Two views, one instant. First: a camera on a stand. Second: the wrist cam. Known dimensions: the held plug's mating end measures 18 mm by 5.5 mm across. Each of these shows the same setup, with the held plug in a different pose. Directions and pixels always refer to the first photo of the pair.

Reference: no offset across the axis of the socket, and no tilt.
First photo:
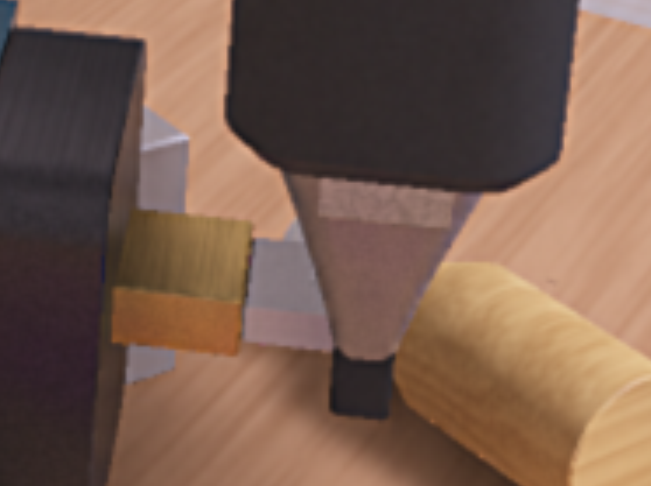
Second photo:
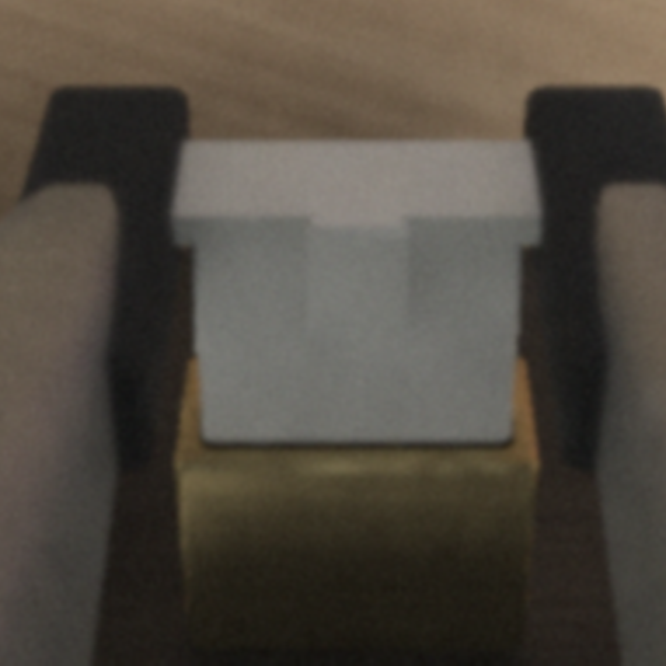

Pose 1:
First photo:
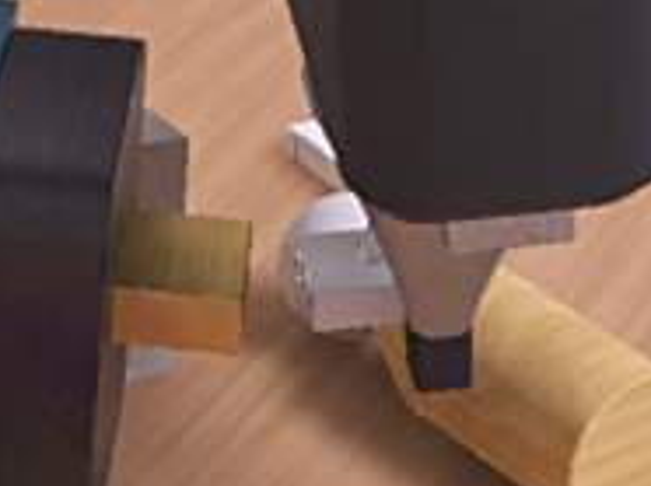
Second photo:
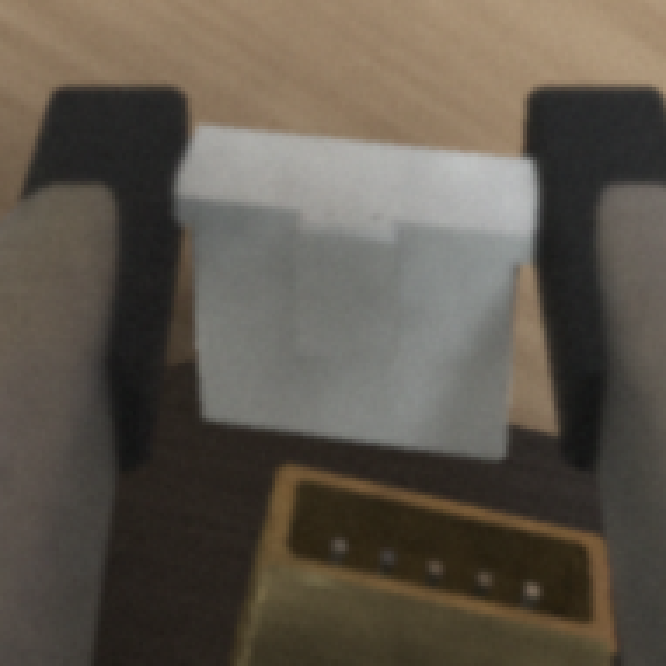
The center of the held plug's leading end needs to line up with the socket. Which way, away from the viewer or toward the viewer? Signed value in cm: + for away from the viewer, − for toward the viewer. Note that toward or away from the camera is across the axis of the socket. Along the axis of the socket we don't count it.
-0.71
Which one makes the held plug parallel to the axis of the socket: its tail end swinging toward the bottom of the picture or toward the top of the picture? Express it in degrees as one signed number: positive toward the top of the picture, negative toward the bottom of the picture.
-12
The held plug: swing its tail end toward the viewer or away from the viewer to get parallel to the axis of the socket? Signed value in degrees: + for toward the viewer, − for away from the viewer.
6
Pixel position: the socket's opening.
(246, 287)
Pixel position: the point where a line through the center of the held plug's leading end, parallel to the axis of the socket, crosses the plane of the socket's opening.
(248, 276)
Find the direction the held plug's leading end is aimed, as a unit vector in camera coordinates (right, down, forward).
[-0.99, 0.10, 0.00]

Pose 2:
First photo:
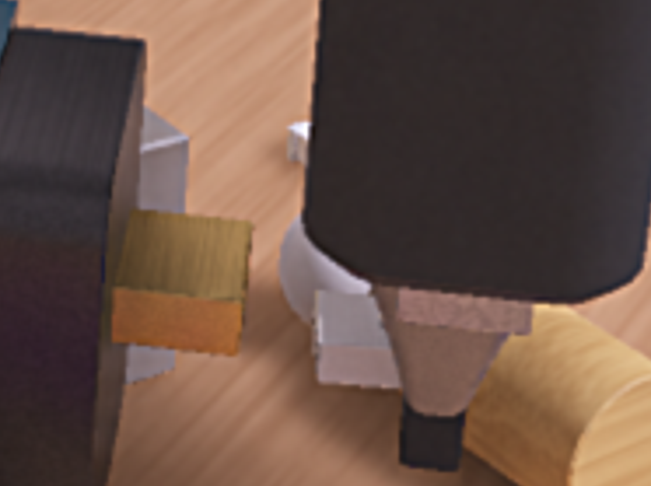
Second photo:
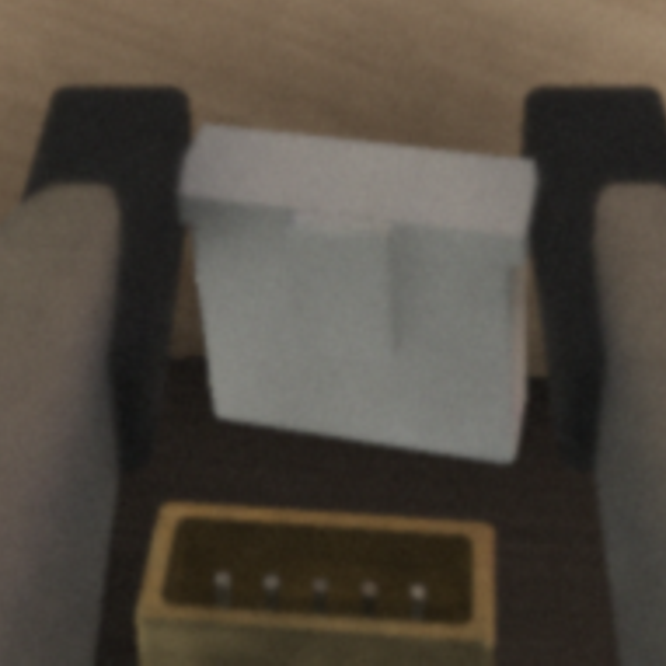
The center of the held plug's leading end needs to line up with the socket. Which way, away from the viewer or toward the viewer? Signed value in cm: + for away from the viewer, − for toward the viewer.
0.02
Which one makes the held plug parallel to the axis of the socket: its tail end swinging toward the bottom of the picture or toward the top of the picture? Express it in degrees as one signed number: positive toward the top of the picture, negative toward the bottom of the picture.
-2
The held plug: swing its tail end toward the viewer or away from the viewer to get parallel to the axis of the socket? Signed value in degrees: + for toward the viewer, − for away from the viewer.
3
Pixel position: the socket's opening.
(246, 287)
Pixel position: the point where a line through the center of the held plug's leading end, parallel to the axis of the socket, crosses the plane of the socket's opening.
(242, 326)
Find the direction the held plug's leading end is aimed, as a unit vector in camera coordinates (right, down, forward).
[-0.99, -0.07, 0.09]

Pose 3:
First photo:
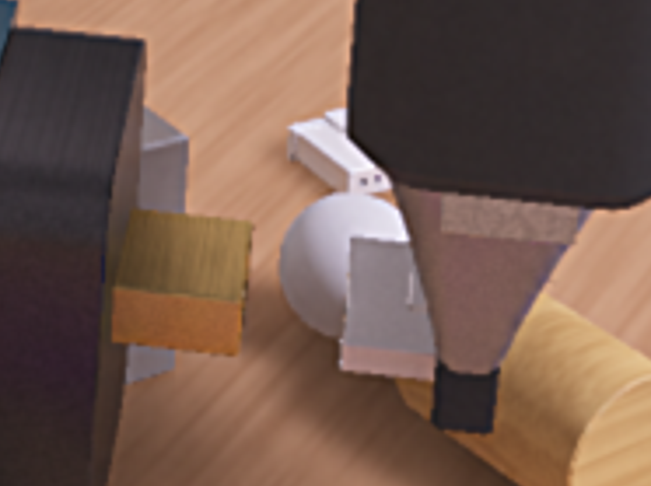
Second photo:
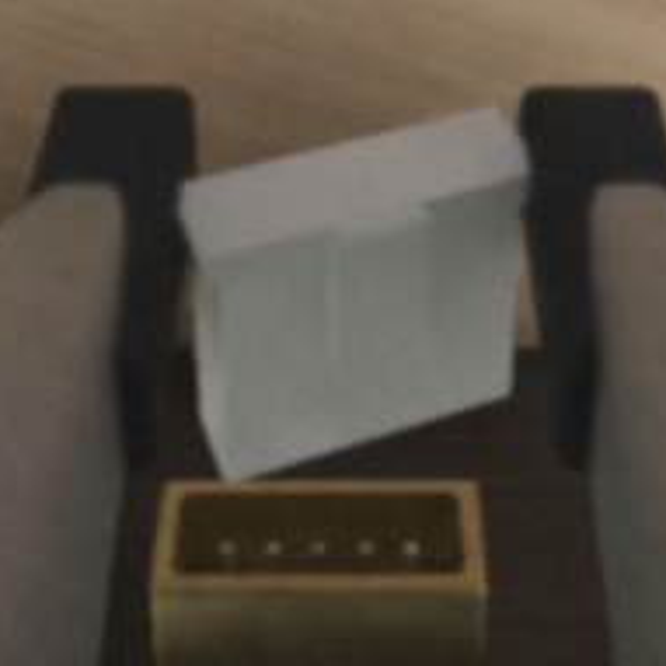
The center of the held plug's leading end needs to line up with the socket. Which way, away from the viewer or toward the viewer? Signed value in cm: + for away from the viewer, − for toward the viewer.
0.27
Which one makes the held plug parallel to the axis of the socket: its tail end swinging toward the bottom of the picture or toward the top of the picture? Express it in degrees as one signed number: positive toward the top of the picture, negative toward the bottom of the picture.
0
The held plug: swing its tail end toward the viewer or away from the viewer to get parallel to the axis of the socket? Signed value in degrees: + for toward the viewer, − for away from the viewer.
0
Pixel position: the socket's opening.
(246, 287)
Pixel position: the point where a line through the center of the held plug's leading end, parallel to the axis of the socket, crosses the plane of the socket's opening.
(245, 290)
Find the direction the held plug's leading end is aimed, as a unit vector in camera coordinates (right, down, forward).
[-0.99, -0.09, 0.14]

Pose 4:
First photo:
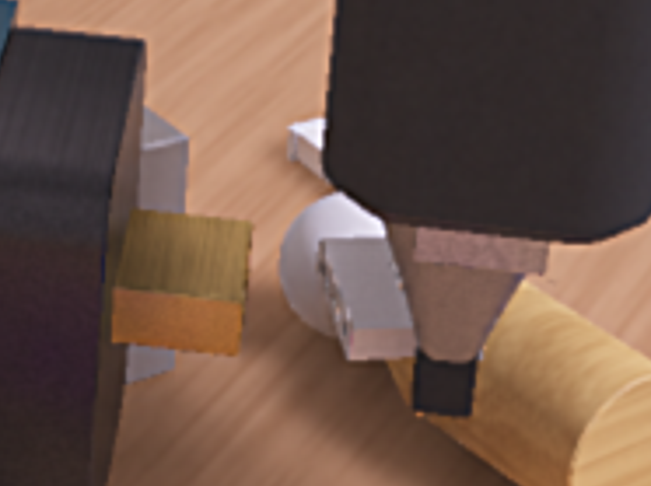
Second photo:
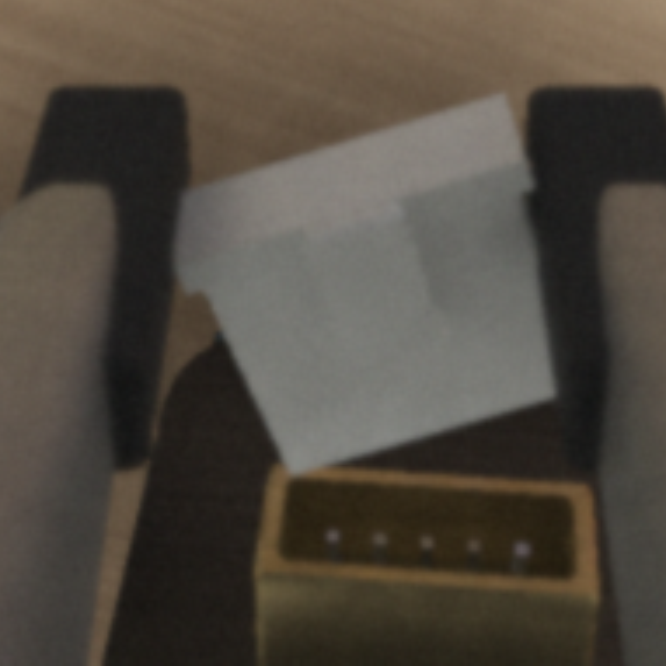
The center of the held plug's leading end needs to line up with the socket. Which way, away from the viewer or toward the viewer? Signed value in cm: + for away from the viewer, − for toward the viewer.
-0.01
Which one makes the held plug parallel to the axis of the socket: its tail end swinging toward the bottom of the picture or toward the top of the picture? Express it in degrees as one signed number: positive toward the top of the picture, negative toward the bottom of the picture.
-9
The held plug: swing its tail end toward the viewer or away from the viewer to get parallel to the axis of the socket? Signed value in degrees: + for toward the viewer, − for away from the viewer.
15
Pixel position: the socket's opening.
(246, 287)
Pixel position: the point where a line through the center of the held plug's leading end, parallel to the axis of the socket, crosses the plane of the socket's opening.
(246, 288)
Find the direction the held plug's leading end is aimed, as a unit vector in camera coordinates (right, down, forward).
[-0.99, 0.02, -0.13]

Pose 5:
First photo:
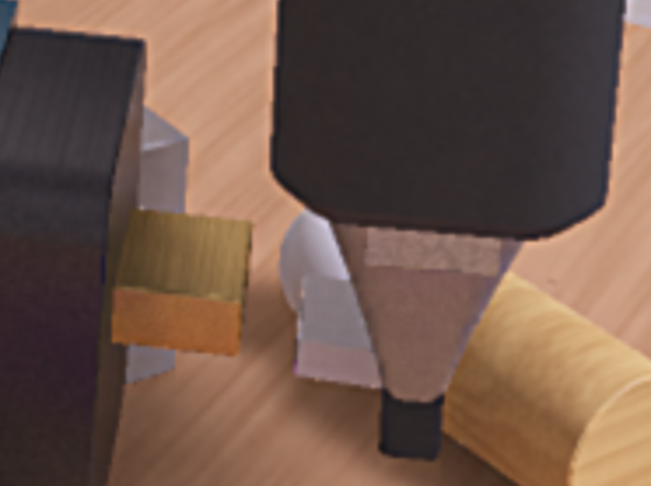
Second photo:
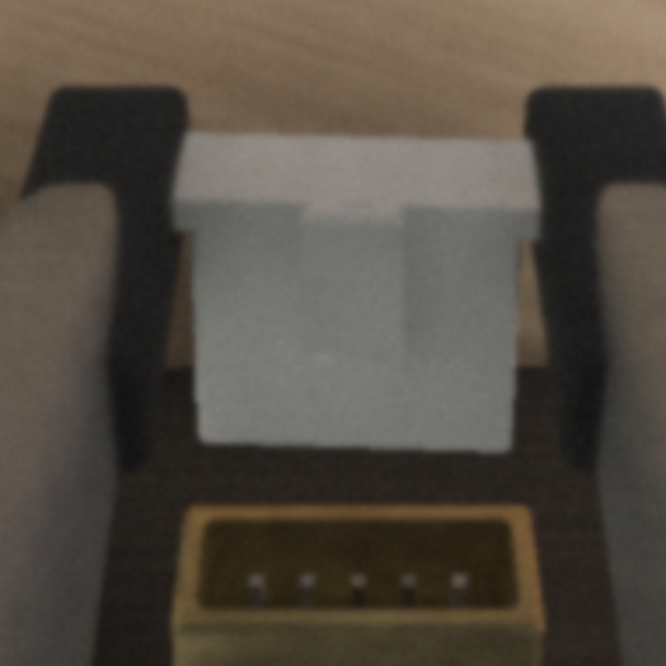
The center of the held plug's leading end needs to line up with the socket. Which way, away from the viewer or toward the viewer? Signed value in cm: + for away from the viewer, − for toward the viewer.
-0.23
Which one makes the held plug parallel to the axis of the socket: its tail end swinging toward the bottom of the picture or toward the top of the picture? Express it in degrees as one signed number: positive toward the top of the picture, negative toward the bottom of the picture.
2
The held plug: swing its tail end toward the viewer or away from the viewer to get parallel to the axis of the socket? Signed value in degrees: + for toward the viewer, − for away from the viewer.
1
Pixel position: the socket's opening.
(246, 287)
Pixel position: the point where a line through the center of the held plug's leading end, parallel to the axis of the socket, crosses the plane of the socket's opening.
(243, 316)
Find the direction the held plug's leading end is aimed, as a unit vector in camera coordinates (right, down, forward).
[-0.98, -0.13, 0.13]
